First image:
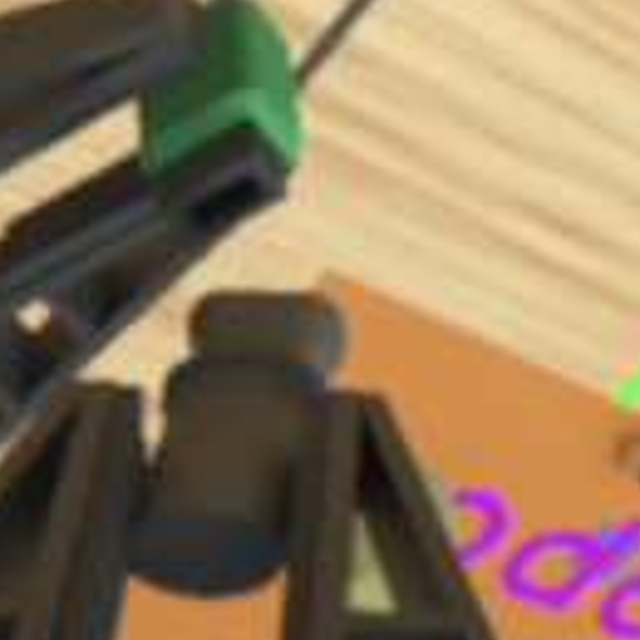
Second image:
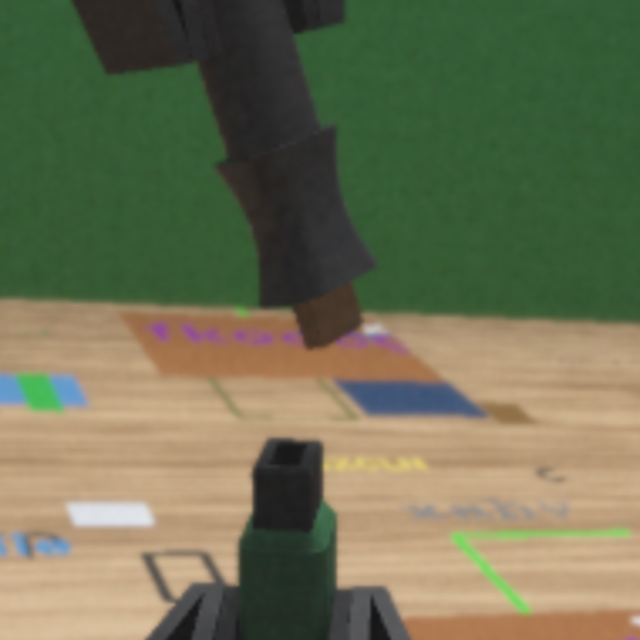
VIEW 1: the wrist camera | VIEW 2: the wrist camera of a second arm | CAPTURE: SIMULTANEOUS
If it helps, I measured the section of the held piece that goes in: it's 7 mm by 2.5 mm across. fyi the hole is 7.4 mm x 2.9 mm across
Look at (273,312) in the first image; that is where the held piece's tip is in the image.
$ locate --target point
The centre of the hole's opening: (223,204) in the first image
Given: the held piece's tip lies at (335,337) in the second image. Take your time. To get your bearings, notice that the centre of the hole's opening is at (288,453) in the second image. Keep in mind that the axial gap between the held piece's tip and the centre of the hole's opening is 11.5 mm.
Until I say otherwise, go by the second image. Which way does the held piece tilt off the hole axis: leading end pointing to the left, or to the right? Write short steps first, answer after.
Leading end at (335,337)
20 mm back along its center line: (270,129)
If it were straight, that would be at (337,121)
The difference has a component of 66.3 px to the left
At about 10.93 px/mm, that's 66.3 / 10.93 = 6.1 mm
Its back end leans asin(6.1 / 20) = 18° that way, so its leading end points to the right
Final answer: Right
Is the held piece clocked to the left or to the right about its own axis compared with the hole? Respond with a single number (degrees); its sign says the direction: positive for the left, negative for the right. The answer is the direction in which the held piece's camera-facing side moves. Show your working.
Across its leading end, its midline runs from (326,338) to (345,336)
Matched to the hole, that would run from (323,340) to (348,333)
So it's rolled about 32° to the left
Final answer: +32
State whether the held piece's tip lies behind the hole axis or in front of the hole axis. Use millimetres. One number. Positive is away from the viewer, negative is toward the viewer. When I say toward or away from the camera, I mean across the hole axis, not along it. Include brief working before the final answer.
The second image: leading end at (335,337), hole at (288,453)
The first image: leading end at (273,312), hole at (223,204)
Let g be the gap along the axis, d the offset away from the second image's camera, and s the offset to the right in the second image
s ≈ 4.6 mm
In the second image it looks 11.2 mm out along the axis: 0.95 g + 0.31 d = 11.2
In the first image it looks 3.6 mm across the axis (right is positive): 0.79 d + 0.61 s = 3.6
Solving: g = 11.5 mm, d = 1.0 mm
Final answer: +1.0
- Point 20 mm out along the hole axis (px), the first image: (232,349)
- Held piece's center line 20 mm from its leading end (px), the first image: (243,413)
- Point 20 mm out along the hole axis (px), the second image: (286,249)
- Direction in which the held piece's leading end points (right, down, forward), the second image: [0.27, 0.88, 0.39]
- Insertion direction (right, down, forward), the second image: [-0.03, 0.91, 0.42]
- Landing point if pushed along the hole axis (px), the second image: (334,450)
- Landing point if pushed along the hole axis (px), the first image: (266,231)
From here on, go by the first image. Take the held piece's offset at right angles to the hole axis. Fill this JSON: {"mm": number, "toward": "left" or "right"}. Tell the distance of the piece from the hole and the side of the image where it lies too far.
{"mm": 3.5, "toward": "right"}
